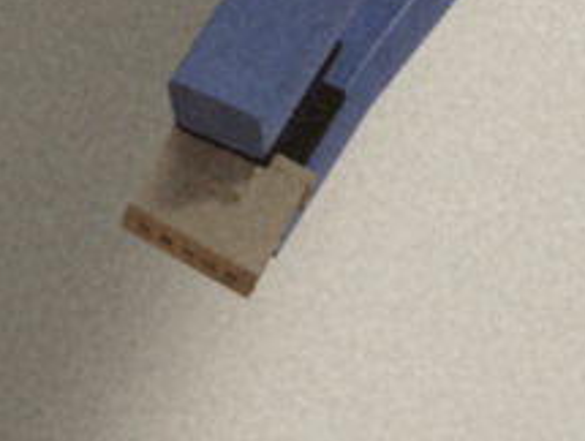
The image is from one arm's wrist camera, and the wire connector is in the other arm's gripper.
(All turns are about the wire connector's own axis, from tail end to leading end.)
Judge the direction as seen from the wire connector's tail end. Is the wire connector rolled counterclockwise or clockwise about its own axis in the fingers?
Counterclockwise
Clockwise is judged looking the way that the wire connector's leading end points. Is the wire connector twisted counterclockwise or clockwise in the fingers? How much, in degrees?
Counterclockwise, 15°
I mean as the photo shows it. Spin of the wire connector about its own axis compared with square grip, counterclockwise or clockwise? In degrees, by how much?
Clockwise, 15°
